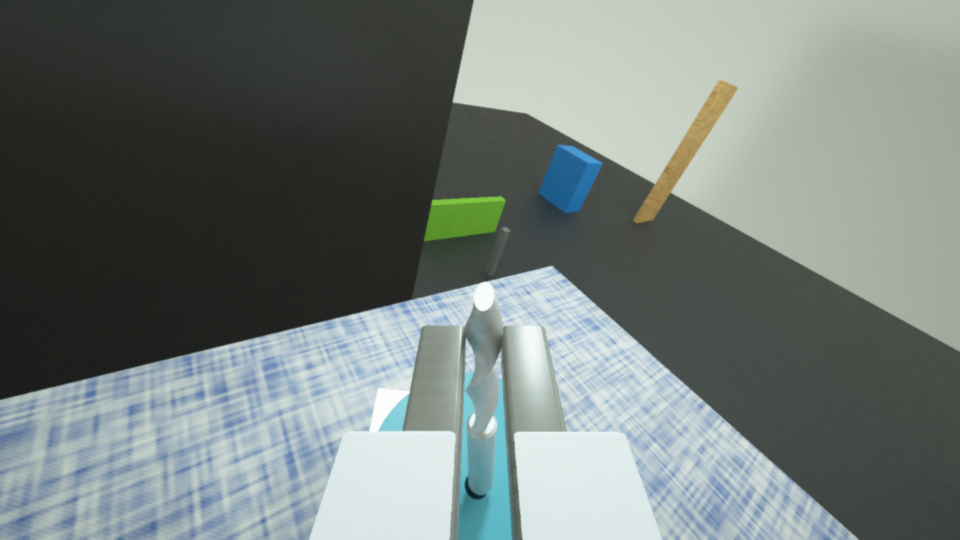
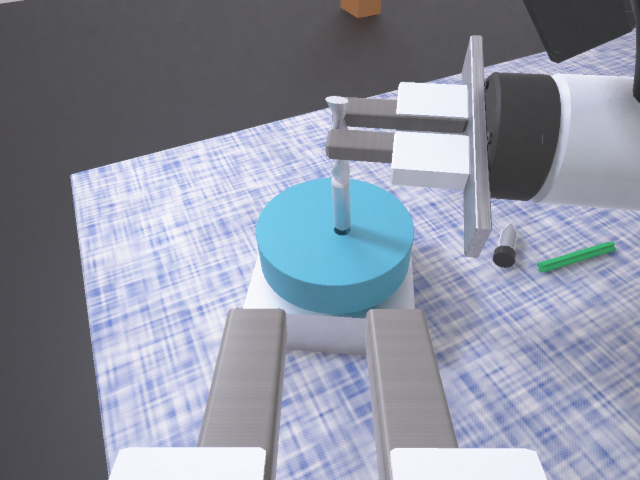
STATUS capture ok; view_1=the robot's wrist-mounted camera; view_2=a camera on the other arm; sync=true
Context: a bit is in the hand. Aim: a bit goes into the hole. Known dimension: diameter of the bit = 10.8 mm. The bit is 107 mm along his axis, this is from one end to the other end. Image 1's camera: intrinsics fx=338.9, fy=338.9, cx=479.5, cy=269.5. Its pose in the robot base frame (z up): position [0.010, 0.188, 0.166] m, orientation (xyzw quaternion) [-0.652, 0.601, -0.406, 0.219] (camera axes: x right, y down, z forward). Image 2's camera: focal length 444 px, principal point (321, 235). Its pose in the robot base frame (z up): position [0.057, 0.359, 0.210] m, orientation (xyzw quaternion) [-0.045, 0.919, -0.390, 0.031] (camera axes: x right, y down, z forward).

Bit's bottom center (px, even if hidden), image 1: (480, 482)
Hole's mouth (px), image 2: (342, 229)
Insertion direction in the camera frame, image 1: [-0.27, 0.77, 0.57]
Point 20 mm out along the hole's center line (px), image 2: (342, 207)
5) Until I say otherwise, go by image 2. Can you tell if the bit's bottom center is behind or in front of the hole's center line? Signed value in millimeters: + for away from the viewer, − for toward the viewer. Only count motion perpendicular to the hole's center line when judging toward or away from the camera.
0.7
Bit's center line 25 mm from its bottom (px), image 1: (481, 454)
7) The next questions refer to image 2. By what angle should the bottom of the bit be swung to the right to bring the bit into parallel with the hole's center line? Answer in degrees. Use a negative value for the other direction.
-2
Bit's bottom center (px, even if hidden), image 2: (342, 224)
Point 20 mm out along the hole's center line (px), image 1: (489, 465)
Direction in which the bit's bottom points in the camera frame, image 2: [0.07, 0.52, 0.85]
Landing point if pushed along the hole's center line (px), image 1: (478, 486)
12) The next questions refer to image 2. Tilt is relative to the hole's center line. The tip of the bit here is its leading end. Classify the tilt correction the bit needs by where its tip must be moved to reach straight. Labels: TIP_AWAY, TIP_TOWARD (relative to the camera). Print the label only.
TIP_TOWARD
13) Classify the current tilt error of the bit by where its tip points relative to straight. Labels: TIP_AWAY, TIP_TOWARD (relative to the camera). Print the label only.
TIP_AWAY
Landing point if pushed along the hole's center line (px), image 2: (342, 229)
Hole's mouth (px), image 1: (476, 485)
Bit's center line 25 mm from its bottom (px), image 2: (341, 202)
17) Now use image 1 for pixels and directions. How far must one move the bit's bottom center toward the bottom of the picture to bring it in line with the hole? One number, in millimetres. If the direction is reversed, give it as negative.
-0.2
